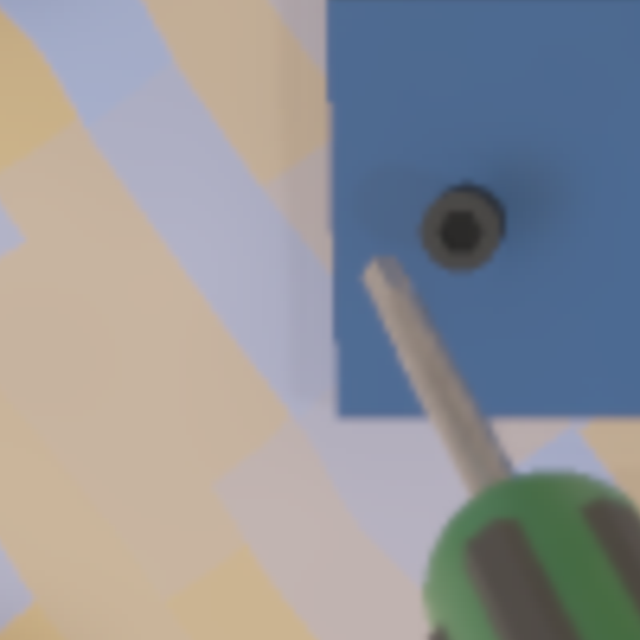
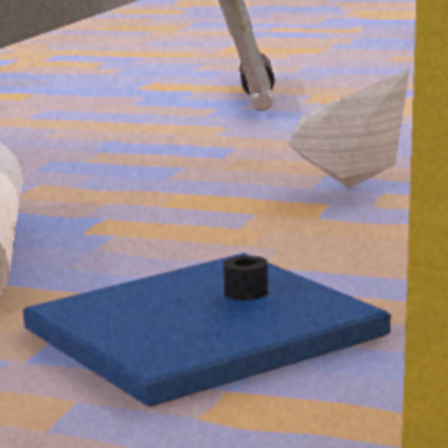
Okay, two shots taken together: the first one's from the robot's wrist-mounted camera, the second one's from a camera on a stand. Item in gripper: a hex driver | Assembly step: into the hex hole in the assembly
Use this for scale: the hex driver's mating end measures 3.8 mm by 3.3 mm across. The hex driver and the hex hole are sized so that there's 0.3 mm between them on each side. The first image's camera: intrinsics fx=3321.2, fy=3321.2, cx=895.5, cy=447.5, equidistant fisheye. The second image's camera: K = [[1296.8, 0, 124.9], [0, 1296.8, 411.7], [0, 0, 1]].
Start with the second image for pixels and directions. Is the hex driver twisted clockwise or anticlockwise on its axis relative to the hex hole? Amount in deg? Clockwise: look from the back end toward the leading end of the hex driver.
Unclear from this view: probably between 10° clockwise and 26° anticlockwise. I'd look again from closer, or from another side.
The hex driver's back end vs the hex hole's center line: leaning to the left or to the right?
Left
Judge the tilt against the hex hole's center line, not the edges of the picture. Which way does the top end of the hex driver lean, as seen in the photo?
Left
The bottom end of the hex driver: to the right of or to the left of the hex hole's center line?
Right
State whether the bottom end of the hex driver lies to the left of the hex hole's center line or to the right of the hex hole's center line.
Right
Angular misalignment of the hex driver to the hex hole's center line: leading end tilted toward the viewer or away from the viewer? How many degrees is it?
4° away
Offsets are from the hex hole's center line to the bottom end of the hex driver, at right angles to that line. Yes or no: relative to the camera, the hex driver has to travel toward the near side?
Yes
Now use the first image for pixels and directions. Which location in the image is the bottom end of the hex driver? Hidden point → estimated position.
(384, 274)
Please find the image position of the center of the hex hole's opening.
(460, 232)
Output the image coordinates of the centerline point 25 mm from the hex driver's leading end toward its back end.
(430, 364)
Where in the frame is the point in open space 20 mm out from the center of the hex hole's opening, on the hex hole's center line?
(433, 268)
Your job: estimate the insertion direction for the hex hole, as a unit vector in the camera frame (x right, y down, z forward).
[-0.01, -0.22, 0.97]
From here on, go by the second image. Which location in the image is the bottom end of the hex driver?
(261, 89)
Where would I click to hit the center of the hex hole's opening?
(245, 262)
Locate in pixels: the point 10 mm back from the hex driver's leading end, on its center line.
(241, 31)
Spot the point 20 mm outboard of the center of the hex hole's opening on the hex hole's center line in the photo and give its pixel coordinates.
(242, 147)
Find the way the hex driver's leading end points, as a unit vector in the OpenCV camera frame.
[0.36, 0.83, 0.42]
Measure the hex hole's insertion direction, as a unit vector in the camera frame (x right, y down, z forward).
[0.06, 0.91, 0.42]
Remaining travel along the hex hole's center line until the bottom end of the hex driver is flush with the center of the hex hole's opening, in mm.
29 mm
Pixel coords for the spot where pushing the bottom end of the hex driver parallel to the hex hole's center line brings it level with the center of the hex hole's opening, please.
(264, 260)
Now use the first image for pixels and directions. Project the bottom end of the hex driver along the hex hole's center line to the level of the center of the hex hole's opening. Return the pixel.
(427, 221)
